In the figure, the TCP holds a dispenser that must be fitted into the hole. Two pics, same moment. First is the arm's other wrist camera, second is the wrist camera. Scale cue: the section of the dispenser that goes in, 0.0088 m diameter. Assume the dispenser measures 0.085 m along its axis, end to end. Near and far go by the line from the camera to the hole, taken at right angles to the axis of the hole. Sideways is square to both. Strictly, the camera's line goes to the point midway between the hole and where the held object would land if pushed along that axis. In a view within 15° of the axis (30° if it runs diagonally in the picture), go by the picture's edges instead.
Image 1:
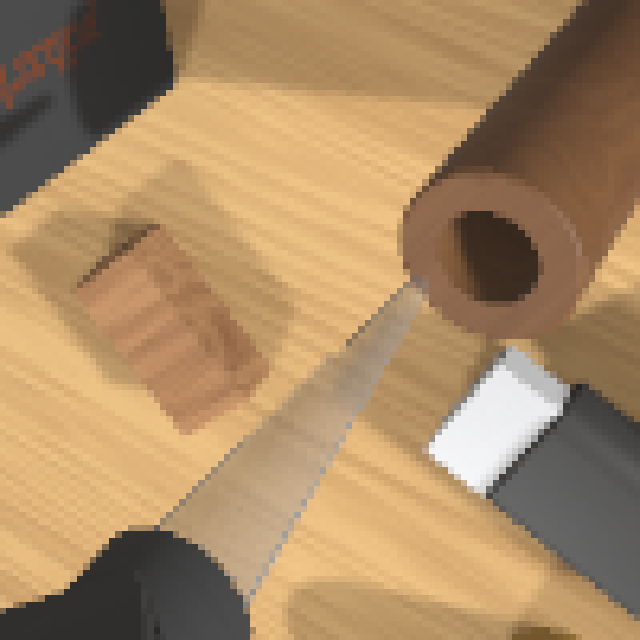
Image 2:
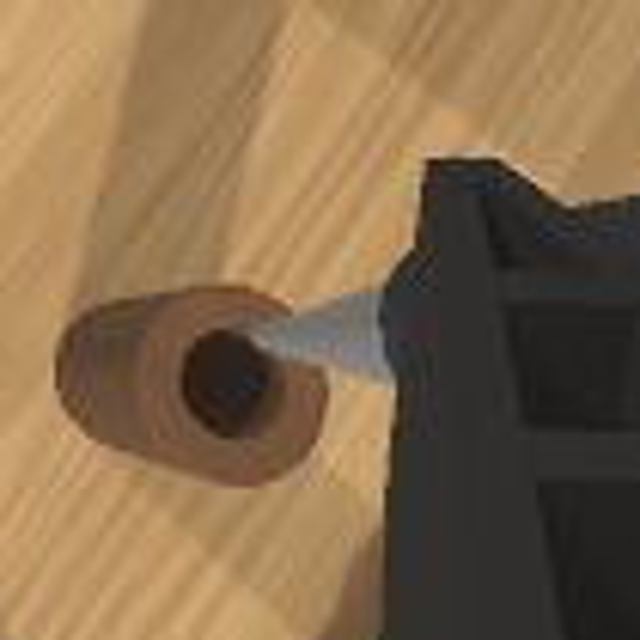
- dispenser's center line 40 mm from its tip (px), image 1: (226, 533)
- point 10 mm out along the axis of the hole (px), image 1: (452, 307)

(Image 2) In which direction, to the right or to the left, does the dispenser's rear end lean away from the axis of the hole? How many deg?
0°

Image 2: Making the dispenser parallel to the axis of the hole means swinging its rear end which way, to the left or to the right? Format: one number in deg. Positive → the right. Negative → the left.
0
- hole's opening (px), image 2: (232, 383)
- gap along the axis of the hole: 7 mm

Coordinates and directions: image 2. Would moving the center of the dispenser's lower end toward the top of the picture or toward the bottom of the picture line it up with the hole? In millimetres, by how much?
down, 4 mm
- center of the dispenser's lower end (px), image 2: (260, 337)

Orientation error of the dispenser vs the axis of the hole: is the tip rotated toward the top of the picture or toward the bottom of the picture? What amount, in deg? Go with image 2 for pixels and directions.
0°

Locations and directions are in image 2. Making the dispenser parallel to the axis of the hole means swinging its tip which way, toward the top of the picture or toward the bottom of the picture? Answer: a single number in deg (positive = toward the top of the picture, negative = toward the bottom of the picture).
0
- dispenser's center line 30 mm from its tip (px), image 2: (375, 335)
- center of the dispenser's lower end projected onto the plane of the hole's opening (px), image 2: (241, 338)
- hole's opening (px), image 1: (488, 257)
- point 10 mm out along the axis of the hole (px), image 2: (261, 386)
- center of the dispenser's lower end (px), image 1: (420, 284)
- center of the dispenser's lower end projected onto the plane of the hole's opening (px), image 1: (445, 252)

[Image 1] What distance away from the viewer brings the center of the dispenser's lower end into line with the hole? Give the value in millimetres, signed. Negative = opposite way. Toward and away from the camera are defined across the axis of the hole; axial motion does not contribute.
-2

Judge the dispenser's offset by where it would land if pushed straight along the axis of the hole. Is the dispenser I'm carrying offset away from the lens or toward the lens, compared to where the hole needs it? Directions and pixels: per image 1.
It's offset away from the lens.

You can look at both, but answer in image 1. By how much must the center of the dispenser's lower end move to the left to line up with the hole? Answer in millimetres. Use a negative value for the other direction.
-3

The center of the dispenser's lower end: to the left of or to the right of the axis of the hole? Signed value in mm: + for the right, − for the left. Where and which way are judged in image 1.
-3
